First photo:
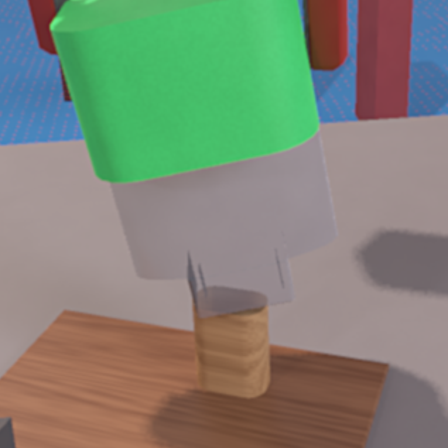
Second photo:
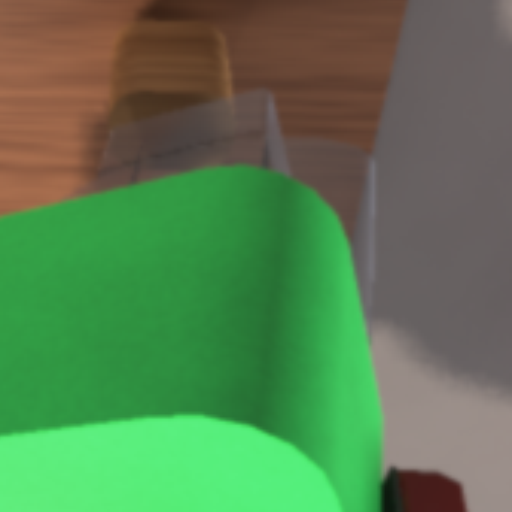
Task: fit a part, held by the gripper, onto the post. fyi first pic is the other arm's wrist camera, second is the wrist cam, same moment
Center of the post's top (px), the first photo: (229, 300)
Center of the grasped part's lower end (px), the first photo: (244, 292)
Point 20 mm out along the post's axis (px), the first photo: (226, 231)
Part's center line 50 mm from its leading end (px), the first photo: (201, 109)
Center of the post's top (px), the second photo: (171, 132)
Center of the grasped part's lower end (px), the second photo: (203, 160)
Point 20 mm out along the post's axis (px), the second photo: (173, 203)
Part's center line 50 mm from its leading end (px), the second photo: (153, 395)
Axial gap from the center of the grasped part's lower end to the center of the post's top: 5 mm
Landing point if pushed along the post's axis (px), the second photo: (202, 145)
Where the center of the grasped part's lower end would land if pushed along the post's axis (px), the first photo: (245, 307)
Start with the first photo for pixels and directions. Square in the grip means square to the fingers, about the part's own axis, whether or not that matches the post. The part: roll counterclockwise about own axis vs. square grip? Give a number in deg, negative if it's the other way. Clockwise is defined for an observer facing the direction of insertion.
21
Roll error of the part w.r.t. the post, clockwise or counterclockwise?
Counterclockwise
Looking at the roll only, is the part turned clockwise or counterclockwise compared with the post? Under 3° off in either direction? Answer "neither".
Counterclockwise
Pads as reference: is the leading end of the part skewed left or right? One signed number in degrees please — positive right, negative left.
9
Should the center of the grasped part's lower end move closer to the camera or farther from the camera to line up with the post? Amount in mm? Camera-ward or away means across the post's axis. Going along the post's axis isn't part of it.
Farther, 4 mm
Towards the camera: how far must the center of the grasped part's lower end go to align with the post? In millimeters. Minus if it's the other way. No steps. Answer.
-4
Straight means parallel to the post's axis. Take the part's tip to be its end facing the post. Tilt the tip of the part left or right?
Left
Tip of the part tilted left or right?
Right
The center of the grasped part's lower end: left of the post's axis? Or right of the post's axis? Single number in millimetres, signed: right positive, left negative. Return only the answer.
4
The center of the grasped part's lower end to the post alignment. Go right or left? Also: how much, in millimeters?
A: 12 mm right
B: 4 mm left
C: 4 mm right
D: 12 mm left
B
